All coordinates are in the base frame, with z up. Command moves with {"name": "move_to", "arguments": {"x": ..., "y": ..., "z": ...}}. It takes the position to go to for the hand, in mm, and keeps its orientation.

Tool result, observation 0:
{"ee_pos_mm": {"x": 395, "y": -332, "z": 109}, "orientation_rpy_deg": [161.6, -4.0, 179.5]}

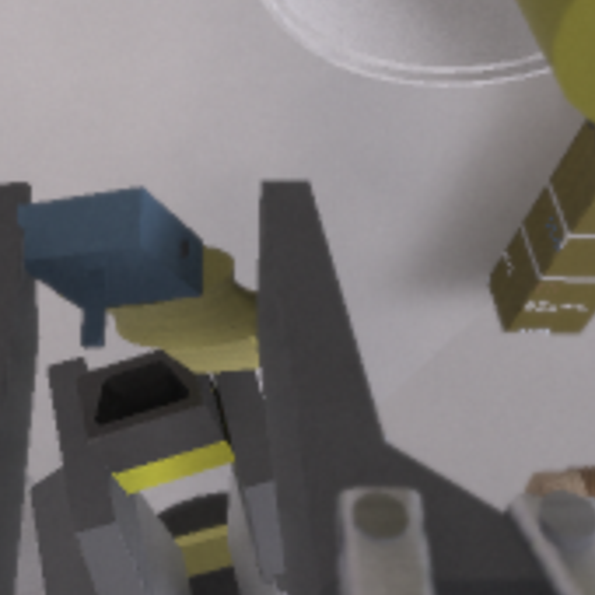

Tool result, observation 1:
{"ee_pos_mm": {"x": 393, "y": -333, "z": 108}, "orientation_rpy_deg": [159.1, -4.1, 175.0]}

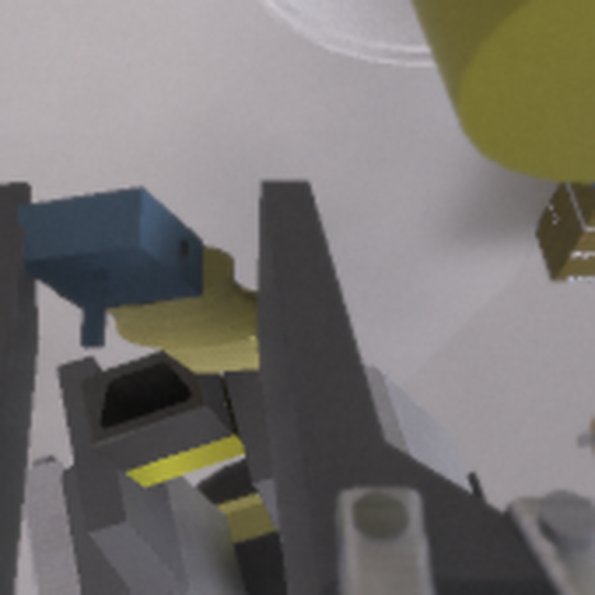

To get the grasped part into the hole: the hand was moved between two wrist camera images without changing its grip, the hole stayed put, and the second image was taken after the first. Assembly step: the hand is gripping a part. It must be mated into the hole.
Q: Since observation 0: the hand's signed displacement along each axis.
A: {"x": -2, "y": -1, "z": -1}
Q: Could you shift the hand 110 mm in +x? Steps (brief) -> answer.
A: Now at {"x": 393, "y": -333, "z": 108}
Move by {"x": 110, "y": 0, "z": 0}
x: 393 + 110 = 503
y: -333 + 0 = -333
z: 108 + 0 = 108
Answer: {"name": "move_to", "arguments": {"x": 503, "y": -333, "z": 108}}
